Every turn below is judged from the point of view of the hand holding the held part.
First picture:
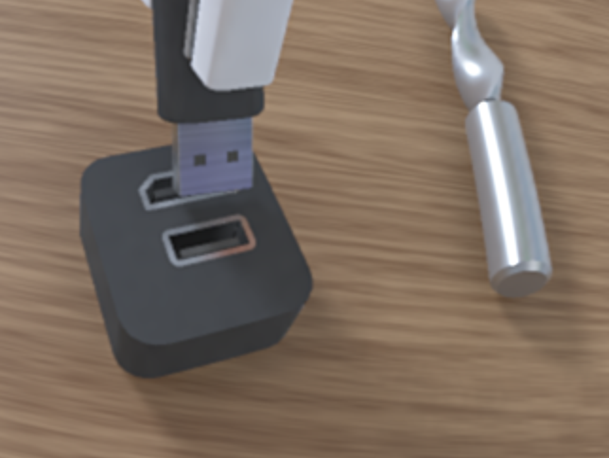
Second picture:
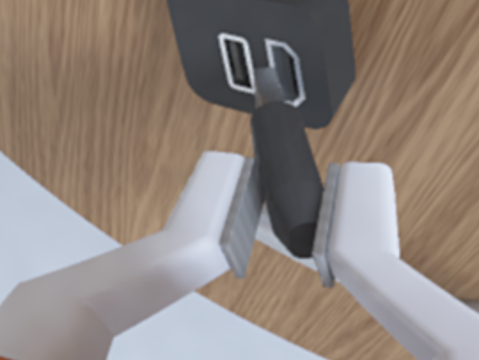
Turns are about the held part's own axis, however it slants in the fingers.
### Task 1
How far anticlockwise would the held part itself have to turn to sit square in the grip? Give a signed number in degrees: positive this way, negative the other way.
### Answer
+7.7
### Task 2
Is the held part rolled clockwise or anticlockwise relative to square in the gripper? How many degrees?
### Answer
Clockwise, 7.7°
